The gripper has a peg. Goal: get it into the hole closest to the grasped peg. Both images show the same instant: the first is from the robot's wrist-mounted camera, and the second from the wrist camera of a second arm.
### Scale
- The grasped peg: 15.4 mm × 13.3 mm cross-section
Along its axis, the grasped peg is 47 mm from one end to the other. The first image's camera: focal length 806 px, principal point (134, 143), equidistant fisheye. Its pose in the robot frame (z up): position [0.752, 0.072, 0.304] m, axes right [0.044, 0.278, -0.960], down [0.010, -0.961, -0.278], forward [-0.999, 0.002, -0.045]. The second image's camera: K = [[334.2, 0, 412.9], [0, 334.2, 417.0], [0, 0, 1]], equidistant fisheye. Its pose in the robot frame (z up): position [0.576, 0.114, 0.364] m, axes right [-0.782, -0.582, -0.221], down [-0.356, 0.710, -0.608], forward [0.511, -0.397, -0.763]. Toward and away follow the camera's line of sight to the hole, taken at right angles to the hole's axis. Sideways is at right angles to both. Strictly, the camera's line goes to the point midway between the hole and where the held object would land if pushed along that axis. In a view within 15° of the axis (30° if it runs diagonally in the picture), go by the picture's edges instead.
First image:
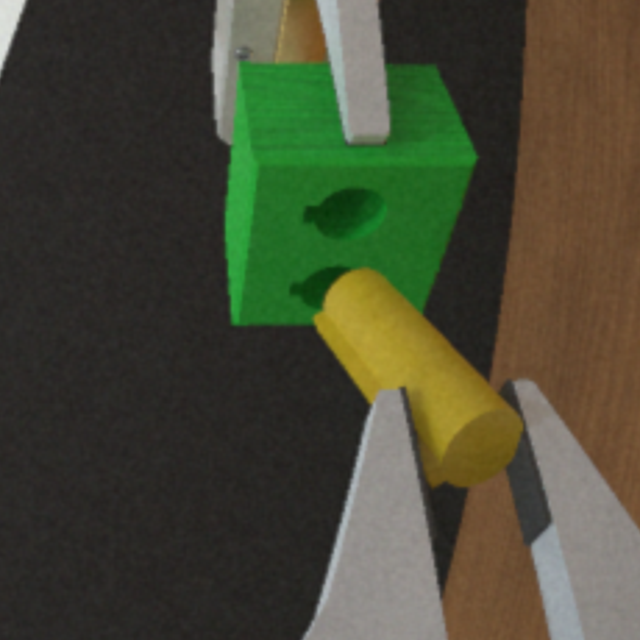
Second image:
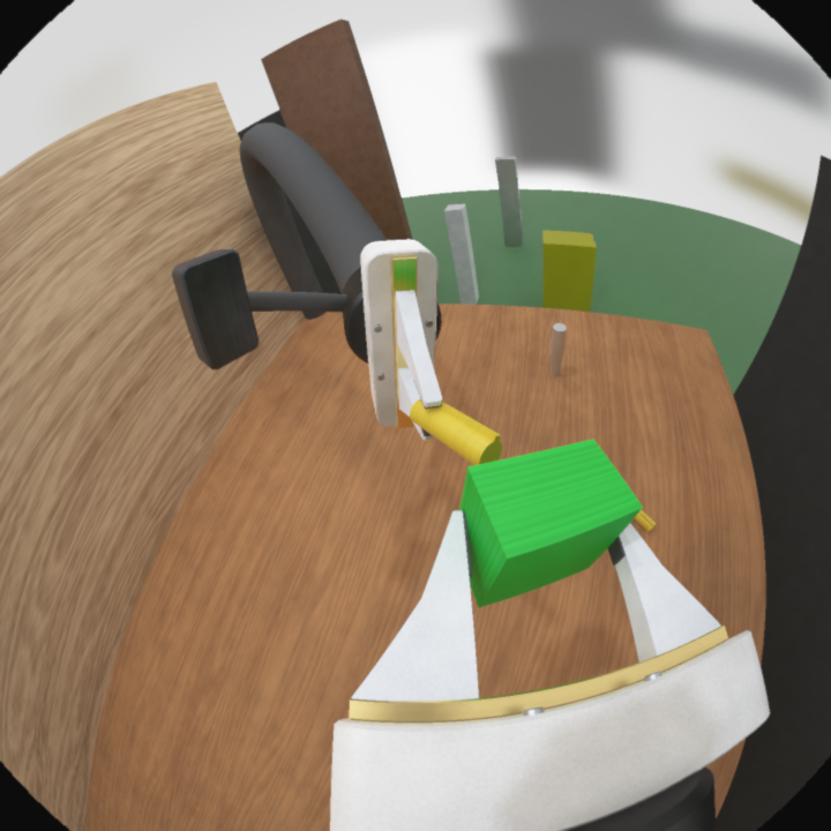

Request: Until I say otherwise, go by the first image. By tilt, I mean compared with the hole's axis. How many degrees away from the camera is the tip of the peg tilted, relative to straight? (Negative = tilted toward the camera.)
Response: 19°
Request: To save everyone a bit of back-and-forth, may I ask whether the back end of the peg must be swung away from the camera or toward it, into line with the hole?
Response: Away
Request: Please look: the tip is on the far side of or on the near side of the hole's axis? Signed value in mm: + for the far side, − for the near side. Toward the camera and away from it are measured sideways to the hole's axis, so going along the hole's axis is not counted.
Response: 5
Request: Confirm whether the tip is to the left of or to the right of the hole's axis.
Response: left
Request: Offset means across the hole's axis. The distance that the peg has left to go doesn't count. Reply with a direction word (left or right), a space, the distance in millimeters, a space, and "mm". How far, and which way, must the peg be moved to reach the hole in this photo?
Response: right 2 mm
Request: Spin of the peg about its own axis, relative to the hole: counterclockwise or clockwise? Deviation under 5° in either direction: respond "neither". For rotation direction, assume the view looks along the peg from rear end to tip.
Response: counterclockwise
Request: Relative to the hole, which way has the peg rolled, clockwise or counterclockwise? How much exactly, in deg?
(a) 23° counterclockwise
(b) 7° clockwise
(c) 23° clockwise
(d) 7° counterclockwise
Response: a
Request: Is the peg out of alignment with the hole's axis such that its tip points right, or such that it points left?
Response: left
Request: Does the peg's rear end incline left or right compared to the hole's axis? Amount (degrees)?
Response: 17° right
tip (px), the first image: (357, 301)
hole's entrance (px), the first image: (350, 214)
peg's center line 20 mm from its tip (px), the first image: (404, 355)
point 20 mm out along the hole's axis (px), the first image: (368, 293)
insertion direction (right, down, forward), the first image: [0.02, -0.63, 0.77]
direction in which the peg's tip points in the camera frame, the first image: [-0.15, -0.28, 0.95]
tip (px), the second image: (491, 455)
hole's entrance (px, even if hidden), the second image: (495, 494)
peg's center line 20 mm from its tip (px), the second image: (457, 434)
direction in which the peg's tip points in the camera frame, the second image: [0.58, 0.39, -0.71]
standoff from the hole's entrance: 18 mm
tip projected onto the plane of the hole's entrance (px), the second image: (508, 490)
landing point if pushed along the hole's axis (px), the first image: (342, 233)
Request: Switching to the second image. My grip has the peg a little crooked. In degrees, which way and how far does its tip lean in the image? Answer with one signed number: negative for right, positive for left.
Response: -25°
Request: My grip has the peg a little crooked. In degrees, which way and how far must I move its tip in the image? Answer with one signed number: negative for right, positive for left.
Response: 25°
